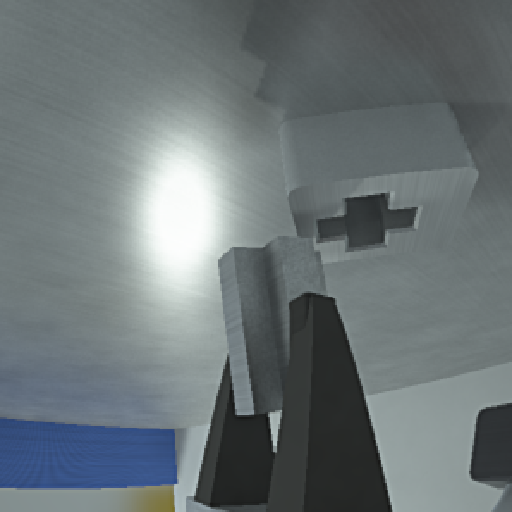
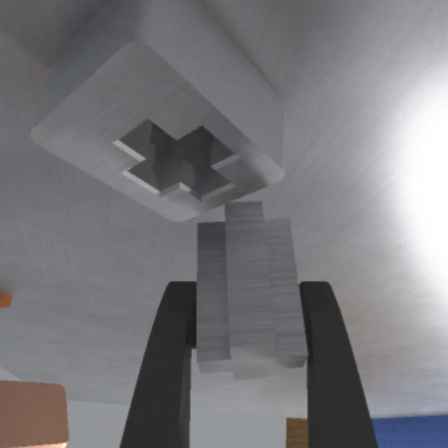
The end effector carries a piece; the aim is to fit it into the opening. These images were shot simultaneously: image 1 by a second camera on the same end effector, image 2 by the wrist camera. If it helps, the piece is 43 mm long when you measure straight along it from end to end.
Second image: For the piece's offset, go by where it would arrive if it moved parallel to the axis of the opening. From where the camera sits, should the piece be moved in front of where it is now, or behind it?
in front

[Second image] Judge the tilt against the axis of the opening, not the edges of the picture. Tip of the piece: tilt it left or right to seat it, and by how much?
Right by 5°

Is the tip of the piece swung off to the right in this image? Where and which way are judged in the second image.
No.

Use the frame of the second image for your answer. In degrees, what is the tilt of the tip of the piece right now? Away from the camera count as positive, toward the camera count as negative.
+8°

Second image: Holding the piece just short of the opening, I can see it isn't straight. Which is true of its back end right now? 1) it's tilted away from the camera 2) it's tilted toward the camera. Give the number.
2

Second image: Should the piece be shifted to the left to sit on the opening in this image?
Yes
